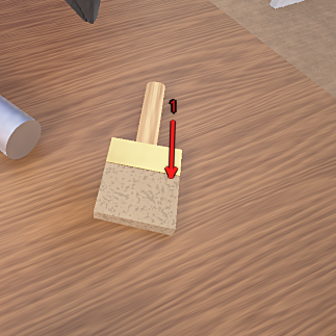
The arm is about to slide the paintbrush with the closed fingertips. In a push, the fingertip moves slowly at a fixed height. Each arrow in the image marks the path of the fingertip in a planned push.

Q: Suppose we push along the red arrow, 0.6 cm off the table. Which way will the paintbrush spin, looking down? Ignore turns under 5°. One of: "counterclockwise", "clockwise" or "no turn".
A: clockwise
